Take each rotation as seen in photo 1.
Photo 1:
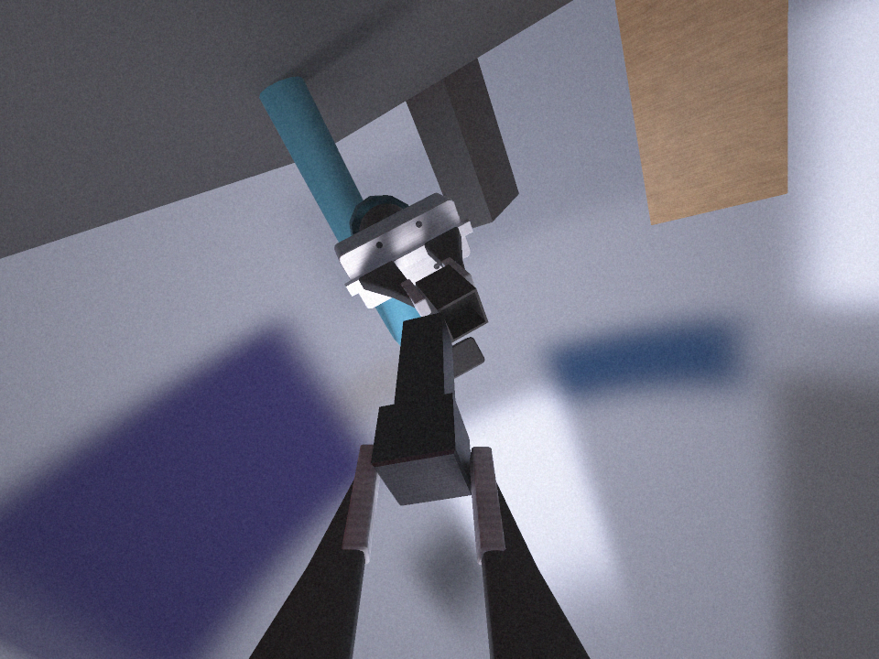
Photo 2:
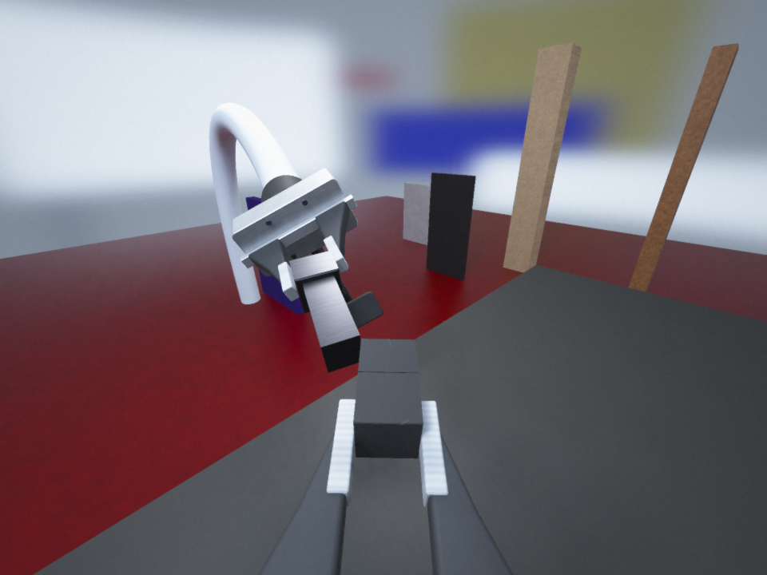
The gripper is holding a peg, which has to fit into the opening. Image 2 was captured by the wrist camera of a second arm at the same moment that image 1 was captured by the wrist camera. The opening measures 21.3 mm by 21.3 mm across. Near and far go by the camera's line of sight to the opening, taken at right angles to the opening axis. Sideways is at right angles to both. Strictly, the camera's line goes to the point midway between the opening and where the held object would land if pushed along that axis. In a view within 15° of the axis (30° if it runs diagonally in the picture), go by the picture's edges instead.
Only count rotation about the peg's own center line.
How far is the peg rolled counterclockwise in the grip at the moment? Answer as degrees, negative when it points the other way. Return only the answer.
18

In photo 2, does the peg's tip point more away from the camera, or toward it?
toward

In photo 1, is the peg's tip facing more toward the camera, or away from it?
away
